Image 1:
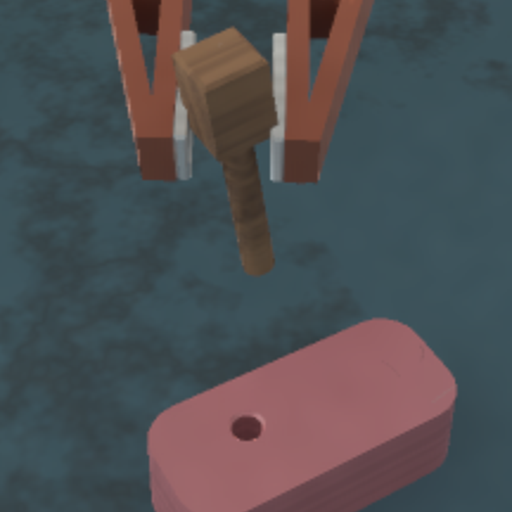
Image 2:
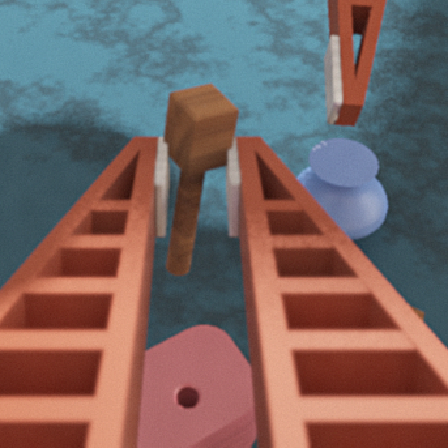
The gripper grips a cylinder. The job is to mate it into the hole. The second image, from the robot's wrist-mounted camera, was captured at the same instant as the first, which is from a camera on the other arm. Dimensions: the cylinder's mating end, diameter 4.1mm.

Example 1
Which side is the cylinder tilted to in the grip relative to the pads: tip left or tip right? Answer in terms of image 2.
left

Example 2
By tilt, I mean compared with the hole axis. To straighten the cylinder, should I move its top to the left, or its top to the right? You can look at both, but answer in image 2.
Top to the left

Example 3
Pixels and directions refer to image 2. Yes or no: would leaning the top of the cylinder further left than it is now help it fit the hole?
yes

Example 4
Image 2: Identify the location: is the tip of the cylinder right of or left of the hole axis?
left

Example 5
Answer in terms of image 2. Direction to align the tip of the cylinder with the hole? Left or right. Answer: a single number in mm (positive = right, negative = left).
1.5

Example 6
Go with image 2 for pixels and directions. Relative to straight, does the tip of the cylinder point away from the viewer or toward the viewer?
toward

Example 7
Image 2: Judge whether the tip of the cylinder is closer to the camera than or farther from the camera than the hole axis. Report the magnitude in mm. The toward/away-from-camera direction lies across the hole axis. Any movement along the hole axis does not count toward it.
1.9 mm farther

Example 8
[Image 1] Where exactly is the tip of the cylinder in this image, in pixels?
(258,263)

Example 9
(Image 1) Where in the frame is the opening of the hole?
(246,425)

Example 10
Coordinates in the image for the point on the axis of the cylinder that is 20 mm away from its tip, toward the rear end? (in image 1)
(237,151)

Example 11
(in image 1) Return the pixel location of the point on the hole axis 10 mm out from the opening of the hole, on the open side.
(246,379)

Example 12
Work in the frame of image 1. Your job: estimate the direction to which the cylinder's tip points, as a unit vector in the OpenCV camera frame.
[0.07, 0.75, 0.66]

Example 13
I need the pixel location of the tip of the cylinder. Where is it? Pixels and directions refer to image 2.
(177,266)

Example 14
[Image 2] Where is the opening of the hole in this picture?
(187,395)

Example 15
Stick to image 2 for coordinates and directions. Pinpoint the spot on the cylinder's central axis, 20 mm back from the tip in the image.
(192,174)

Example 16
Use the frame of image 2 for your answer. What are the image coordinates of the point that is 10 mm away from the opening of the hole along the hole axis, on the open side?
(187,363)

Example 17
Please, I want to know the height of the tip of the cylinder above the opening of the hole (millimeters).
34.2

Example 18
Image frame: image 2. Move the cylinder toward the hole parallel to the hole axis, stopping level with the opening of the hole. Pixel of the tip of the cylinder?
(179,386)

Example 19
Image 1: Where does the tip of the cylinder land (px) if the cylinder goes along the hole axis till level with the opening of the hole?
(257,436)

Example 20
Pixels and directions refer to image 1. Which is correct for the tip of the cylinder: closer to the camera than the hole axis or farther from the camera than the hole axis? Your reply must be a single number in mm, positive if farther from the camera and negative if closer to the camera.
-1.9

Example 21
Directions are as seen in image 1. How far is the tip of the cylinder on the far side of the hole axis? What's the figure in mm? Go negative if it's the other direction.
-1.9
